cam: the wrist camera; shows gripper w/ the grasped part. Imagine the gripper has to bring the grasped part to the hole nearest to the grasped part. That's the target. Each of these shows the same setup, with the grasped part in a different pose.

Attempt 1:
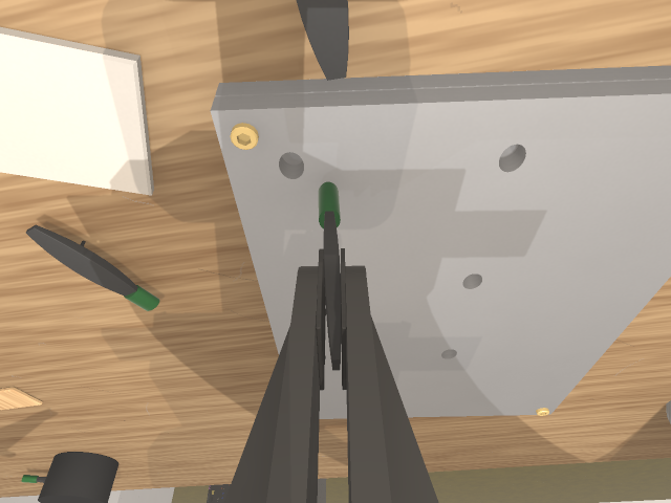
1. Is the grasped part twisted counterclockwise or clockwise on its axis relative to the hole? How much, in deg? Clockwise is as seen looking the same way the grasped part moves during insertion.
Clockwise, 1°
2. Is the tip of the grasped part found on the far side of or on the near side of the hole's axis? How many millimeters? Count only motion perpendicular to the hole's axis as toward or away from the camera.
Far side, 5 mm
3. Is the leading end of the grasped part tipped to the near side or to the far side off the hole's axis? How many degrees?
0°
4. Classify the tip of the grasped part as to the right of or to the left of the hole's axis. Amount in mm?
Right, 8 mm
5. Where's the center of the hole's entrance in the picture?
(291, 166)
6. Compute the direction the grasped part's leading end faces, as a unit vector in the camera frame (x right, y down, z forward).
[-0.04, -0.76, 0.65]

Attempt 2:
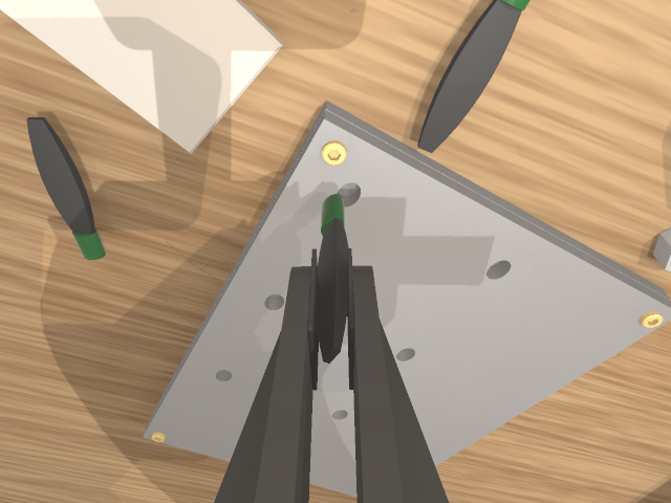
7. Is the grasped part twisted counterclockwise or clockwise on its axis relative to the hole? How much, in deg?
0°
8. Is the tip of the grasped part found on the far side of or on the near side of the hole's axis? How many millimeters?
Near side, 2 mm
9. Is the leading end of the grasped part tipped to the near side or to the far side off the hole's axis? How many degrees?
Near side, 1°
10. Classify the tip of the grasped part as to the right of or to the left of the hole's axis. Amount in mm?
Left, 3 mm
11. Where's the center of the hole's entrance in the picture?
(348, 195)
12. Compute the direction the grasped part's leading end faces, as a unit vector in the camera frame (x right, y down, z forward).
[0.00, -0.66, 0.76]

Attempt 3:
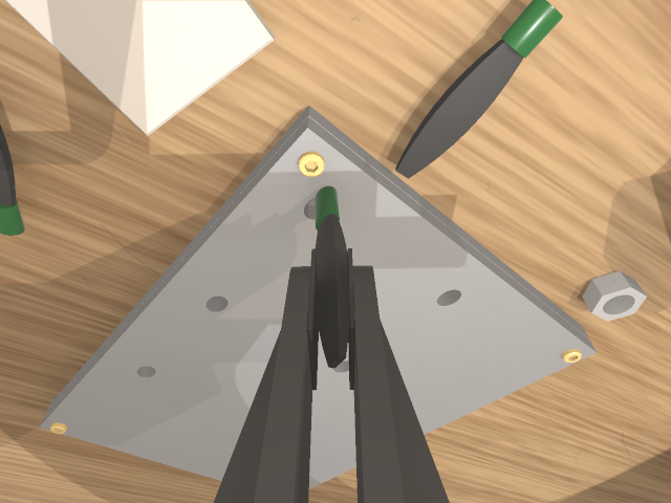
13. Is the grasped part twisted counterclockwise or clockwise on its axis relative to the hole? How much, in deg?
Counterclockwise, 11°
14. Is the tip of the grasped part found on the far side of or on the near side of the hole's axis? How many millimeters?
Near side, 4 mm
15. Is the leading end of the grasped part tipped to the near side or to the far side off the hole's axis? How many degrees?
Near side, 5°
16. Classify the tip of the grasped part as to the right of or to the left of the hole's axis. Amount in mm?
Right, 2 mm
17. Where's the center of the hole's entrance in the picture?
(317, 208)
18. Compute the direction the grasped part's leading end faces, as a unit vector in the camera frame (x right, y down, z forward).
[-0.06, -0.73, 0.68]

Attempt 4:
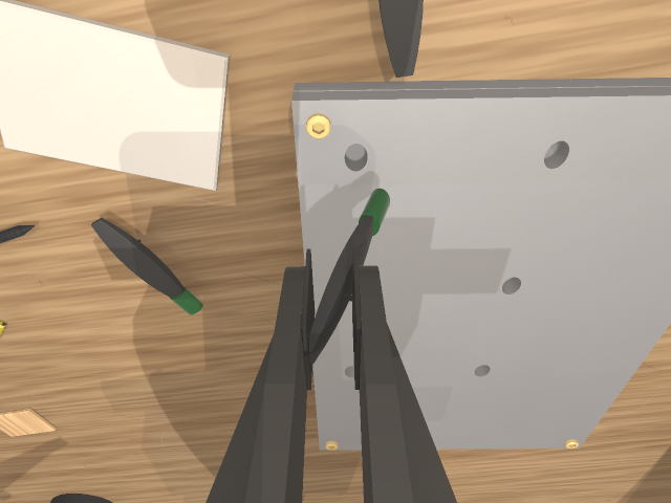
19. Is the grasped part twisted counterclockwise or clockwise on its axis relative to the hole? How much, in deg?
0°
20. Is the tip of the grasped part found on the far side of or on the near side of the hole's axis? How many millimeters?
Far side, 4 mm
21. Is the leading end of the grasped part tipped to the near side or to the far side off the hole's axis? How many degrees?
Near side, 3°
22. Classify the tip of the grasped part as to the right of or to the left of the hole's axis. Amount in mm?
Right, 4 mm
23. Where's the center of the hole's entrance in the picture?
(356, 157)
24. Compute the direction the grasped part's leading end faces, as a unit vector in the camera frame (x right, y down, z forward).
[0.34, -0.69, 0.64]
